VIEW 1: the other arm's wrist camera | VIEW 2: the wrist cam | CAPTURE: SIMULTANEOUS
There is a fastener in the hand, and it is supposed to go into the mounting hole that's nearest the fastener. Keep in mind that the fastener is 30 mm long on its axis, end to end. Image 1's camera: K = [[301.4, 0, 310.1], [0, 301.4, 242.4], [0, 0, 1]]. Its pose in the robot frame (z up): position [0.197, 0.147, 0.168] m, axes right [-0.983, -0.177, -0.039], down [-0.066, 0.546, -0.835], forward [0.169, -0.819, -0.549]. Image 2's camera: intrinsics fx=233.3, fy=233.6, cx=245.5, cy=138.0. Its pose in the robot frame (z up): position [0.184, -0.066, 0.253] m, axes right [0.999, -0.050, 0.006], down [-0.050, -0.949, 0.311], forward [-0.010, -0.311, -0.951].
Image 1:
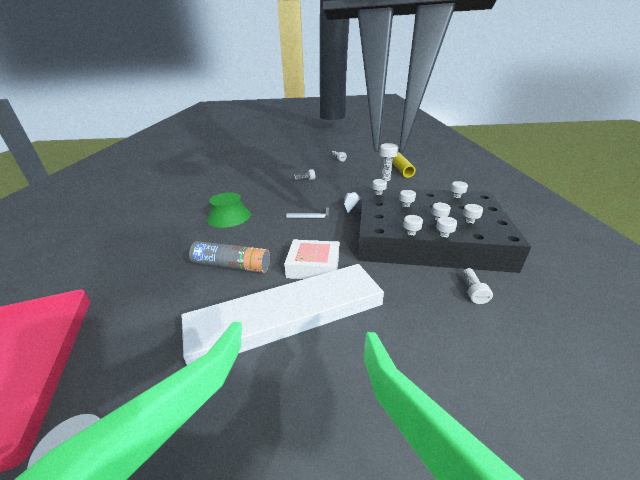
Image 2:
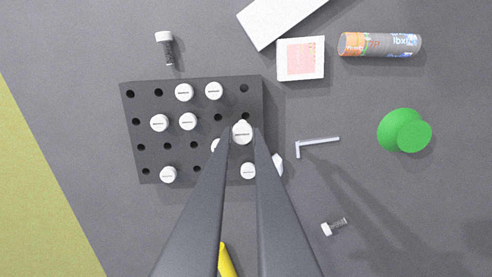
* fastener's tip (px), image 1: [385, 179]
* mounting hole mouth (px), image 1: [379, 216]
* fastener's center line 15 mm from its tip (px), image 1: [387, 162]
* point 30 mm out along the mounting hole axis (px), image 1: [382, 187]
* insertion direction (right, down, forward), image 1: [0.04, 0.84, 0.55]
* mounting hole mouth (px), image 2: [245, 116]
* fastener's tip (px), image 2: [242, 124]
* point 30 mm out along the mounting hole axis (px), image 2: [245, 123]
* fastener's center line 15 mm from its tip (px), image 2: [242, 129]
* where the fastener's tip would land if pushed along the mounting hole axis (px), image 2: [242, 114]
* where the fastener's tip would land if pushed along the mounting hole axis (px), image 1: [381, 217]
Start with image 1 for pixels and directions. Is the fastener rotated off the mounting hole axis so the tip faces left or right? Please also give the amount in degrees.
0 deg
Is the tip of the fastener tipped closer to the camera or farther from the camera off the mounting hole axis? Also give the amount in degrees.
0 deg
